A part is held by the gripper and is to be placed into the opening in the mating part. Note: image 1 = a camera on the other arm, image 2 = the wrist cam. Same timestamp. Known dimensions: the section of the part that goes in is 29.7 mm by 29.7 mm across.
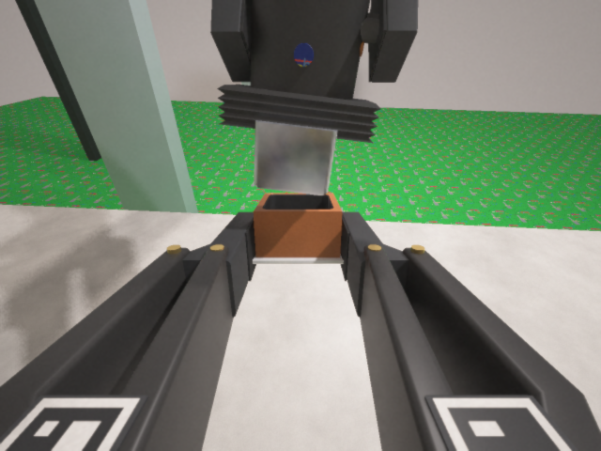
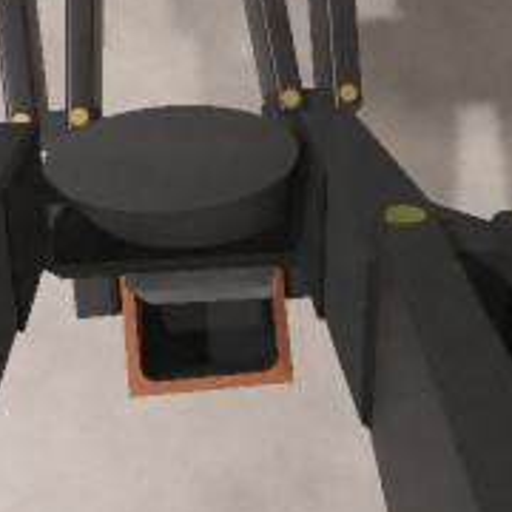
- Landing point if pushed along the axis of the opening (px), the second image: (205, 237)

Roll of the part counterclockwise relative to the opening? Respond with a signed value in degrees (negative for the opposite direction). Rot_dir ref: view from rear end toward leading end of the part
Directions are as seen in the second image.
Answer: -2
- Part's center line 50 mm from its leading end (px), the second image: (182, 185)
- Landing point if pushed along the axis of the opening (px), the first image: (293, 209)
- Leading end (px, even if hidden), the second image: (207, 236)
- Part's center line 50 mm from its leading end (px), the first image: (306, 46)
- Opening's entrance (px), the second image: (204, 306)
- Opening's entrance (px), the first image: (298, 200)
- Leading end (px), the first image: (293, 180)
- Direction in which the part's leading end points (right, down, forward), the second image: [0.12, 0.29, 0.95]
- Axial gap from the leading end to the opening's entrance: 13.3 mm

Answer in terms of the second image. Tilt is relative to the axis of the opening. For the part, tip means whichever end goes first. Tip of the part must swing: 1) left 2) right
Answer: 1

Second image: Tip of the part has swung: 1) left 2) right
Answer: 2

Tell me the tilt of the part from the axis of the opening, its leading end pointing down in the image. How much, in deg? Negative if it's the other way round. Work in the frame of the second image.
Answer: 9

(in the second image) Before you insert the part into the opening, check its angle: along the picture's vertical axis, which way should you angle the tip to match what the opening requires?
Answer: Up
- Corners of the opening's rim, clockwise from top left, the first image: (270, 194), (327, 194), (333, 209), (262, 209)
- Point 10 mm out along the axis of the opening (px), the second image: (205, 308)
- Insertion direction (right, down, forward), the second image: [0.00, 0.14, 0.99]

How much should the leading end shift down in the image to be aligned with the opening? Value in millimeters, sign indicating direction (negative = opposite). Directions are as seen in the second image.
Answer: 16.6

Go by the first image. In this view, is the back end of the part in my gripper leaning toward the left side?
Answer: No

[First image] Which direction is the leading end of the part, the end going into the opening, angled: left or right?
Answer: left
